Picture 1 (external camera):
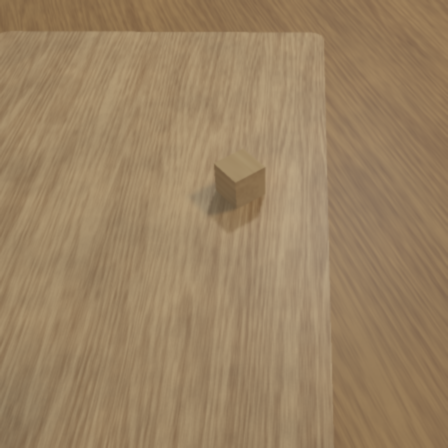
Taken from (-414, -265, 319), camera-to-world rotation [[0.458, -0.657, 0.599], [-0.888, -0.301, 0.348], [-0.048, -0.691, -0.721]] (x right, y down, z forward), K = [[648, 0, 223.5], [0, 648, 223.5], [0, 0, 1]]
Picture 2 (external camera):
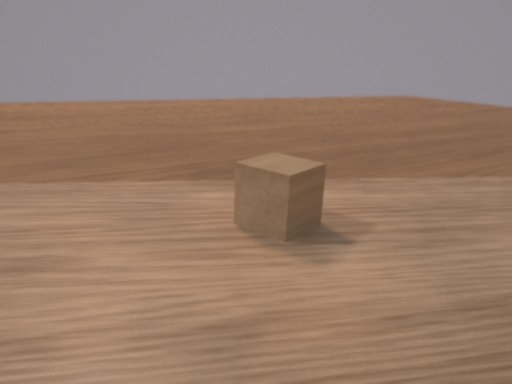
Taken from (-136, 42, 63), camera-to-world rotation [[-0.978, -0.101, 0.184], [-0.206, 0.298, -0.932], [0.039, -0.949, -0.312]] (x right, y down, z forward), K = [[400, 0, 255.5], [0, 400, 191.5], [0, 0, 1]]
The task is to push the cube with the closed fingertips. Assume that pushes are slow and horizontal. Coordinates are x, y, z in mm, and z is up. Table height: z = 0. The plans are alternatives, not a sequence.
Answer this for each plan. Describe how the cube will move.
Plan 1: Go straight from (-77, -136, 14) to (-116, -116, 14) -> It slides, and turns clockwise by about 40° (seen from above).
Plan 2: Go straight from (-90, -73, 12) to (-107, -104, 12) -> It slides, and turns clockwise by about 20° (seen from above).
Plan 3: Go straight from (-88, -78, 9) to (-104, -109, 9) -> It slides, and turns clockwise by about 35° (seen from above).
